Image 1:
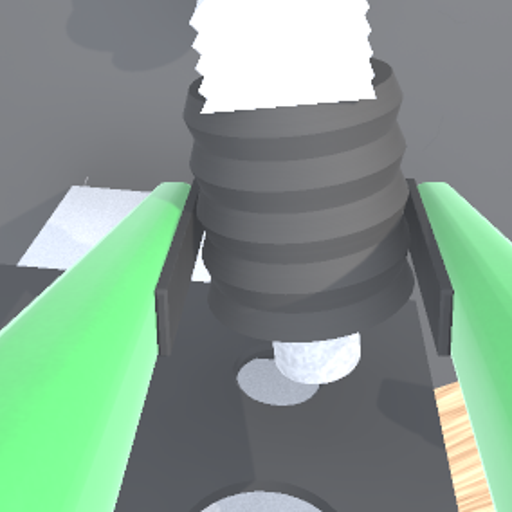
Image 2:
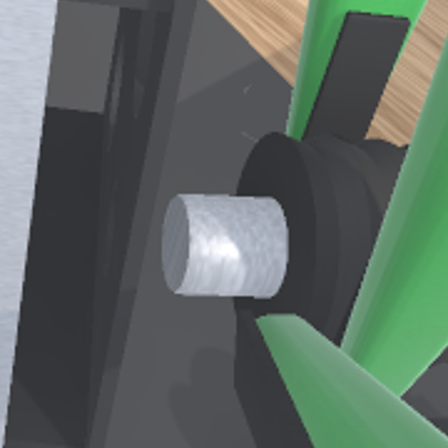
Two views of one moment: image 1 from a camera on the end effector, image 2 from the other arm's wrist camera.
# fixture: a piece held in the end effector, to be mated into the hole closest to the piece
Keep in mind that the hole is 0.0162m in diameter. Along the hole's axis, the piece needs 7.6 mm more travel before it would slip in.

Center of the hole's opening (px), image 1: (279, 372)
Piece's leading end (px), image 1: (318, 358)
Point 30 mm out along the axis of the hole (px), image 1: (291, 234)
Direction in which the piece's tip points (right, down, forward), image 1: [0.09, 0.97, 0.24]
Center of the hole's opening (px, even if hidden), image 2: (124, 230)
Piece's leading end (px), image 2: (175, 243)
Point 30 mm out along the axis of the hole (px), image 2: (304, 252)
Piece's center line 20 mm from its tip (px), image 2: (294, 248)
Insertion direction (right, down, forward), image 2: [-0.99, -0.12, 0.00]
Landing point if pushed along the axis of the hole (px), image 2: (127, 237)
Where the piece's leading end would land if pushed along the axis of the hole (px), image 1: (314, 392)
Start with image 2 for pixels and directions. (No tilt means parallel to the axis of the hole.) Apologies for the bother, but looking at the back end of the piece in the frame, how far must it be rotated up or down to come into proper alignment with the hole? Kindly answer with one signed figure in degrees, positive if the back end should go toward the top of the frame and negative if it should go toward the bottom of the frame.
-4.4°
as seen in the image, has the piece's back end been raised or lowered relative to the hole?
it's been raised.
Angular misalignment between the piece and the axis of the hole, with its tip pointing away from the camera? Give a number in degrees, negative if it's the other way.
-9.8
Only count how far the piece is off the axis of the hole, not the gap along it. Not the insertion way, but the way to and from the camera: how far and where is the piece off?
8.3 mm too close to the camera
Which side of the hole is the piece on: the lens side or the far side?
the lens side
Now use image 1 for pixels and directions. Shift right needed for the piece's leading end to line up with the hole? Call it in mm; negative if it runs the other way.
-7.1
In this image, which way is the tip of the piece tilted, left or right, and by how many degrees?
Right, 10.4 degrees
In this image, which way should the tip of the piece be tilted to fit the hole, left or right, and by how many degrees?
Left, 10.4 degrees
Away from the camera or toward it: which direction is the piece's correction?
Away from the camera.
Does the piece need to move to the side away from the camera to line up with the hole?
Yes
